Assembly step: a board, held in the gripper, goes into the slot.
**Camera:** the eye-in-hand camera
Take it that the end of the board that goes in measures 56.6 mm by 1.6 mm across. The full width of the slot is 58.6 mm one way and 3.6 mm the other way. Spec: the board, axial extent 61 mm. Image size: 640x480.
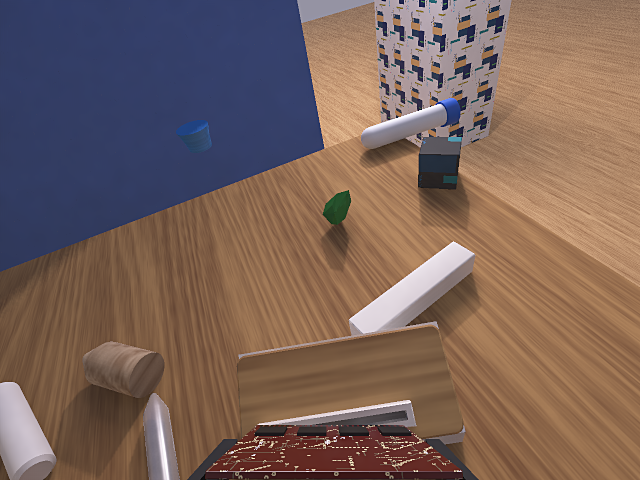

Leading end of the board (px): (330, 427)
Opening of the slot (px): (333, 426)
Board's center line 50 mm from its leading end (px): (332, 461)
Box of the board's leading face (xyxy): [258, 424, 401, 429]
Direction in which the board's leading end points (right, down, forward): [0.00, 0.35, 0.94]
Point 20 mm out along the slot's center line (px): (329, 437)

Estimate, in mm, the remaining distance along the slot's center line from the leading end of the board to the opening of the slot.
Hard to tell from nearly end-on: probably 0 to 17 mm. A side view would settle it.
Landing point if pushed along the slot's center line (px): (331, 425)
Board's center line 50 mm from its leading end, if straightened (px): (311, 465)

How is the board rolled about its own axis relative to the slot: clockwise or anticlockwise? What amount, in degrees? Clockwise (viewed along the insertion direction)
Clockwise, 9°

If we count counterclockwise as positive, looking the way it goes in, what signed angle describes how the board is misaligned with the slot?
-9°

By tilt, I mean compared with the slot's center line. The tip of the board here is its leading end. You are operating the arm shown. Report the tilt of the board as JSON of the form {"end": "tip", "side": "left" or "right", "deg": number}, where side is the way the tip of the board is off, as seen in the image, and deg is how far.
{"end": "tip", "side": "left", "deg": 6}

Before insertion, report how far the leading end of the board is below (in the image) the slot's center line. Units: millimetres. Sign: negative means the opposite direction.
-0.5

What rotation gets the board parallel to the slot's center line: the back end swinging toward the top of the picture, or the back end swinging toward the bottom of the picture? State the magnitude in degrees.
Down, 1°

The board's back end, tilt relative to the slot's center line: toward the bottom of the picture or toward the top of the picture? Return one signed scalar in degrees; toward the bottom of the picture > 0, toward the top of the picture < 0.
-1

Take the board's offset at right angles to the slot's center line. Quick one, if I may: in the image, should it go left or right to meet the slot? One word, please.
right

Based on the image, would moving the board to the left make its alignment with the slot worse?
Yes
